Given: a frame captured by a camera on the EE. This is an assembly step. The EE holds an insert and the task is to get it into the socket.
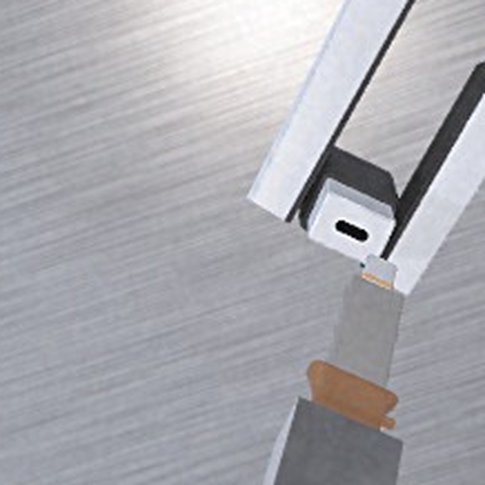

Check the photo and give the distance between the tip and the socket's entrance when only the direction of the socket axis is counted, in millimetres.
8.3
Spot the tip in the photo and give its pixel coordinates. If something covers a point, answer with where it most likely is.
(382, 262)
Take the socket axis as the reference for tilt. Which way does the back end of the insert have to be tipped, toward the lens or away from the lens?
Toward the lens
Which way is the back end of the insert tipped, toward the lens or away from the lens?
Away from the lens
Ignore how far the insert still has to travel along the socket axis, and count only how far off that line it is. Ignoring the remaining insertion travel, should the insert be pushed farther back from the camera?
No.
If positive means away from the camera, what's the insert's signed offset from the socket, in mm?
+2.9 mm
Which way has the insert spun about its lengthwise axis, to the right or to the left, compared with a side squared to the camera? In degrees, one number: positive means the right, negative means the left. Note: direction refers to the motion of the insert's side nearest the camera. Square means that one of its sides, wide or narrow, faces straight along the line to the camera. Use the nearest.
13
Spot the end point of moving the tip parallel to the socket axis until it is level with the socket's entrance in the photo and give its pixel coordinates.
(378, 245)
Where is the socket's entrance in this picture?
(351, 230)
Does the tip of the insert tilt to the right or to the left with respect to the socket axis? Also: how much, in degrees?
13 deg right
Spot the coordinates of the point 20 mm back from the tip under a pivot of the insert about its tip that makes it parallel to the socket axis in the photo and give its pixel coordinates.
(391, 309)
